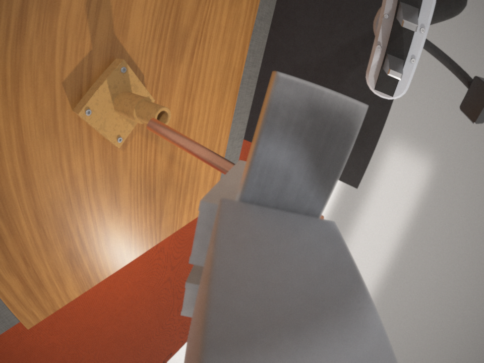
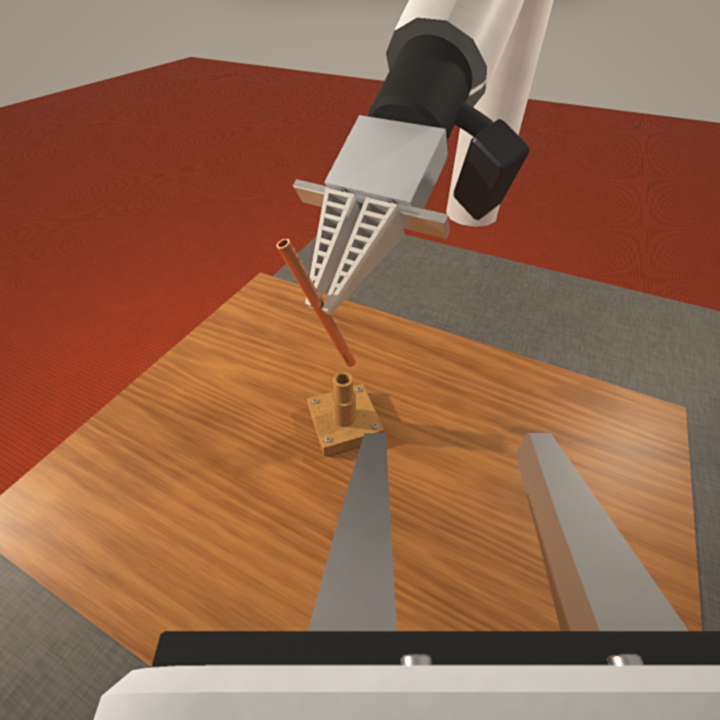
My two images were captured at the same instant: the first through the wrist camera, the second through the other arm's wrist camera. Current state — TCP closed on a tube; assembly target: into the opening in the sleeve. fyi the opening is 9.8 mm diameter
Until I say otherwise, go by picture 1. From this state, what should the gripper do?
Swing the tube's back end 6 degrees toward the top of the picture and 18 degrees nearer to the camera, pivoting on its leading end. Shift the tube 6 mm toward the top of the picture and 12 mm further from the camera. Then slide it straight in.
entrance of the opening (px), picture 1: (163, 118)
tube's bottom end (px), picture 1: (151, 123)
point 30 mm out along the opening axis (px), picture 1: (198, 132)
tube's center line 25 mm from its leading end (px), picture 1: (185, 143)
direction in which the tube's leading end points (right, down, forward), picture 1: [-0.86, -0.50, 0.04]
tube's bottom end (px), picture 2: (351, 362)
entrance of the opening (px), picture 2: (343, 378)
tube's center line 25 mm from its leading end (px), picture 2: (339, 342)
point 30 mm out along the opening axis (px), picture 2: (342, 349)
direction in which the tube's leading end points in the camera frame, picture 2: [0.31, 0.57, 0.76]
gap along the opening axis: 4 mm
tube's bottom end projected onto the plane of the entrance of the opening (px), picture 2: (351, 366)
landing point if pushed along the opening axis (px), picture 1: (146, 121)
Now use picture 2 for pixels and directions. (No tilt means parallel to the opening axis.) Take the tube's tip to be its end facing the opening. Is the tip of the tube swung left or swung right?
It's swung right.
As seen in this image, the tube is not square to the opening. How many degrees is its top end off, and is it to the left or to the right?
18 degrees, to the left
